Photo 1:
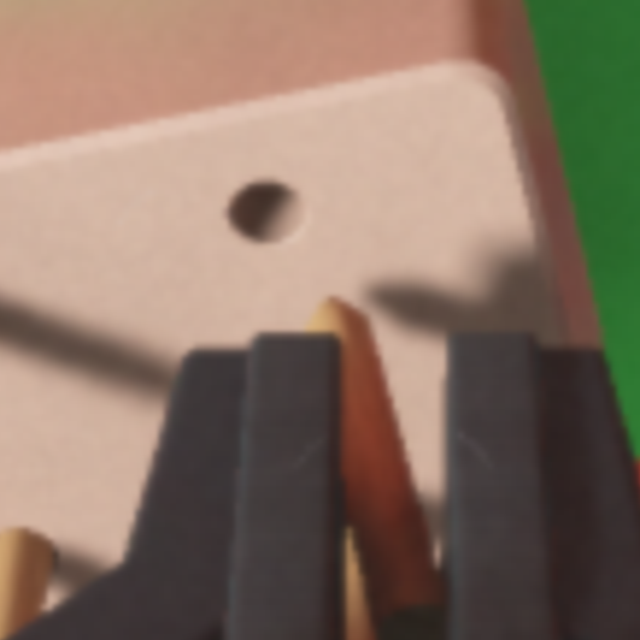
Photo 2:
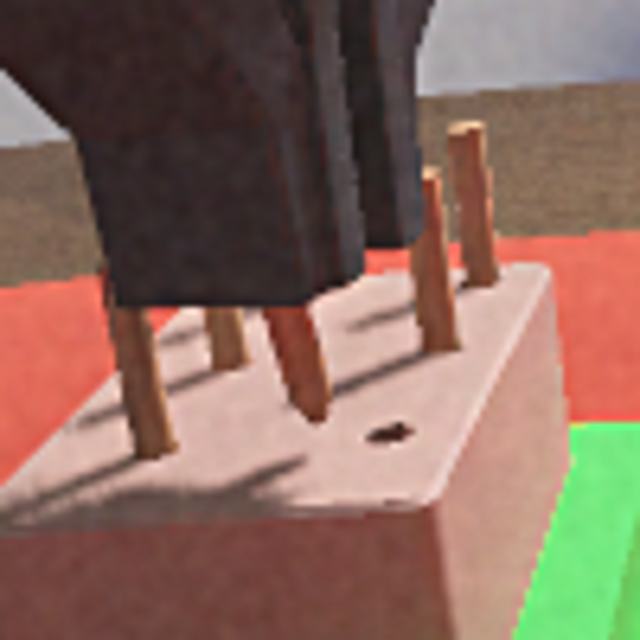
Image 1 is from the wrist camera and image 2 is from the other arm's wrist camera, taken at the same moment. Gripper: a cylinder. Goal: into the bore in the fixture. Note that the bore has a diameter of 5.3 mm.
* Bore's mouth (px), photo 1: (267, 214)
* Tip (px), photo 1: (330, 306)
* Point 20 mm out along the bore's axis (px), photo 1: (253, 410)
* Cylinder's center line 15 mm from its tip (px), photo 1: (369, 457)
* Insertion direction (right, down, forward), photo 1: [0.00, -0.59, 0.81]
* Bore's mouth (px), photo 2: (388, 433)
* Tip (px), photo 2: (319, 420)
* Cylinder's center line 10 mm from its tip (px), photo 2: (293, 336)
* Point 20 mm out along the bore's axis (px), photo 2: (361, 250)
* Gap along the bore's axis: 3.1 mm
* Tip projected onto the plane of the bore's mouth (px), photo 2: (323, 448)
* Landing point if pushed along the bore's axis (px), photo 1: (331, 278)
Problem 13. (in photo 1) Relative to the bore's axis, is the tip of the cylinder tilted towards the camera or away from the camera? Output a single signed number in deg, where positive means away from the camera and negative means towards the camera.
0
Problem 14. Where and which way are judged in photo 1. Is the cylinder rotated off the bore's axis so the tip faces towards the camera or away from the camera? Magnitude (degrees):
0°
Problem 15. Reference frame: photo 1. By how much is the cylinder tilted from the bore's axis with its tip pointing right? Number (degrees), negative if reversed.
-11
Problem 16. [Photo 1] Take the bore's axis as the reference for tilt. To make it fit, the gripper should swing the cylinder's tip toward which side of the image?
Right
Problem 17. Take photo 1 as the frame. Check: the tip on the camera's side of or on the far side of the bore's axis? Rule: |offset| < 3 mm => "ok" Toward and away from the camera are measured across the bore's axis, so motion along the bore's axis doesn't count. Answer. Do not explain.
Far side
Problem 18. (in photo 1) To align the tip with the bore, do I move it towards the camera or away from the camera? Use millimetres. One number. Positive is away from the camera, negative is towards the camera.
-5.2
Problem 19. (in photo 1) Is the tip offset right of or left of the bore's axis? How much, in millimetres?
4.6 mm right
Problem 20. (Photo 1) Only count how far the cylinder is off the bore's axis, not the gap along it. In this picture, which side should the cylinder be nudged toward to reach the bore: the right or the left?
It should be nudged toward the left.
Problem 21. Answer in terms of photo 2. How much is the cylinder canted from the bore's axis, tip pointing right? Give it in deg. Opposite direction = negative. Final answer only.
6
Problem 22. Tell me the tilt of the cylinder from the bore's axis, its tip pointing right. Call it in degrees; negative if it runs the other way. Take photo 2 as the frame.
6
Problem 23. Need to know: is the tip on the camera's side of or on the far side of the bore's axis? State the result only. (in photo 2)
Camera's side
